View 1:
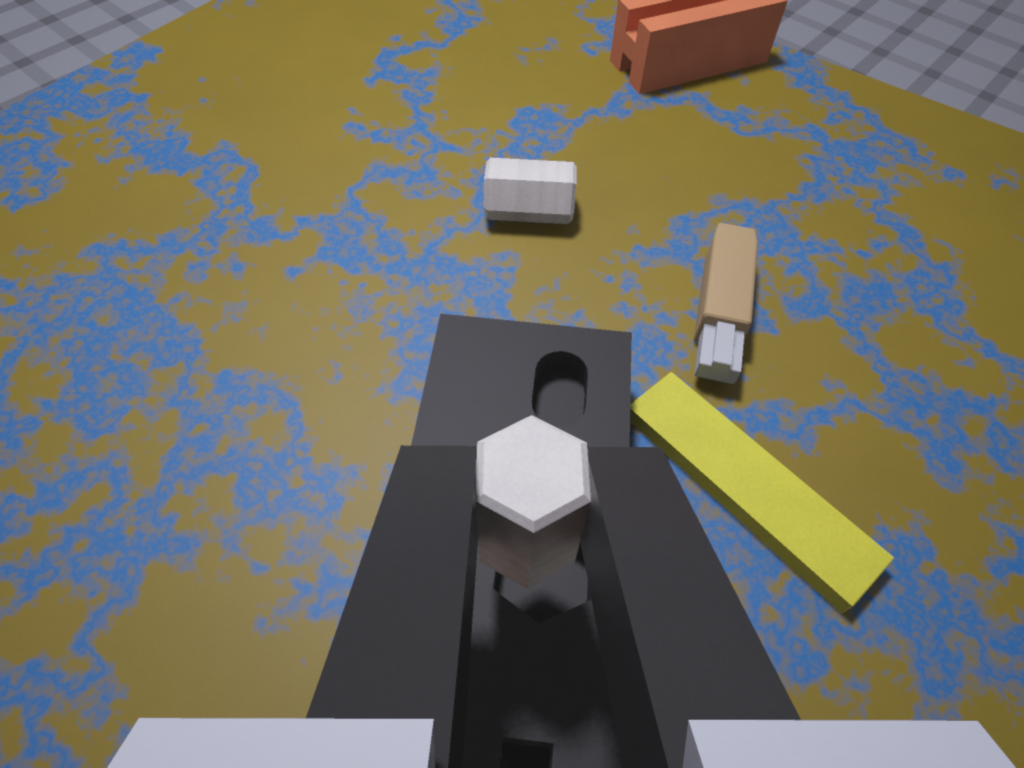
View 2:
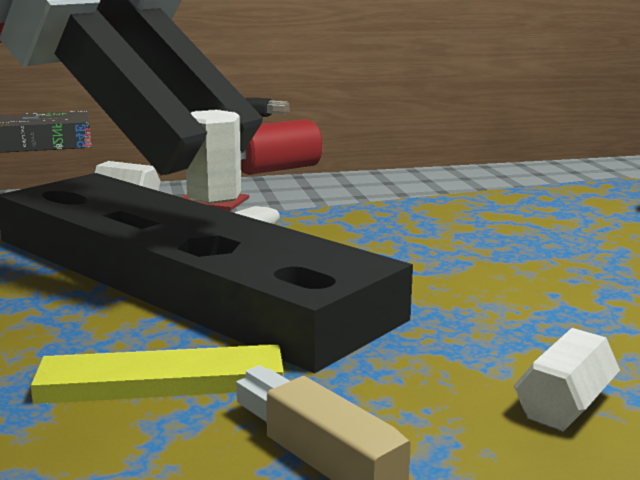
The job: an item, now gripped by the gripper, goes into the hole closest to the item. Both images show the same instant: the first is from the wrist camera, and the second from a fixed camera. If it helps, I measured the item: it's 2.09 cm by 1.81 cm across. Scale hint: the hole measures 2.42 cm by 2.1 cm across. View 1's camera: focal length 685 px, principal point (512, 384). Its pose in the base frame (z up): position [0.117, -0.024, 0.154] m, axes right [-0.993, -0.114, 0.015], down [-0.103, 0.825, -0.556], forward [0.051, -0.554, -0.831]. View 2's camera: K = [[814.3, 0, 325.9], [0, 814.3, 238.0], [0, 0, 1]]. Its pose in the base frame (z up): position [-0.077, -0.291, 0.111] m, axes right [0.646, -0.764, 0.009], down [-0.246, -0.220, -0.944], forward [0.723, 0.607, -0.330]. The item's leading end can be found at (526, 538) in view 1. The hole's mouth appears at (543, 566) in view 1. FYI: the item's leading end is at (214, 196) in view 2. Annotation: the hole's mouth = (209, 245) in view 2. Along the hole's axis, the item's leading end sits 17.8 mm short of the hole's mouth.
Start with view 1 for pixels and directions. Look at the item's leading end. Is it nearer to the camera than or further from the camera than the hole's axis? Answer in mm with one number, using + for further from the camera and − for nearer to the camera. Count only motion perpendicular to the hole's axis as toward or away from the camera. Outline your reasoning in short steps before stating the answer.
View 1: bottom at (526, 538), hole at (543, 566)
View 2: bottom at (214, 196), hole at (209, 245)
Let g be the gap along the axis, d the offset away from view 1's camera, and s the offset to the right in view 1
s ≈ -4.3 mm
In view 1 it looks 4.8 mm out along the axis: 0.33 g + 0.94 d + 0.04 s = 4.8
In view 2 it looks 17.9 mm out along the axis: 0.94 g - 0.26 d - 0.22 s = 17.9
Solving: g = 17.8 mm, d = -1.0 mm
Final answer: -1.0
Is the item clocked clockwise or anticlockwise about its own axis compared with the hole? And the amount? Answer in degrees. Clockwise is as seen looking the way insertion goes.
6 degrees anticlockwise
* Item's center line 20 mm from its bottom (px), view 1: (530, 495)
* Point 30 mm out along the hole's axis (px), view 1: (552, 511)
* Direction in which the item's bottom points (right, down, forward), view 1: [-0.01, 0.56, 0.83]
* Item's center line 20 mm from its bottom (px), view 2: (212, 143)
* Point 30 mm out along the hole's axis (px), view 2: (206, 167)
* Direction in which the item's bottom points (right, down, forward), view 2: [-0.01, 0.94, 0.33]
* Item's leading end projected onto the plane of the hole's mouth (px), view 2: (216, 242)
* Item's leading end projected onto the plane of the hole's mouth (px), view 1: (524, 568)
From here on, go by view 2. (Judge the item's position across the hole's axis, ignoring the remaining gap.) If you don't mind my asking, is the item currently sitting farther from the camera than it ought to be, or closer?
farther
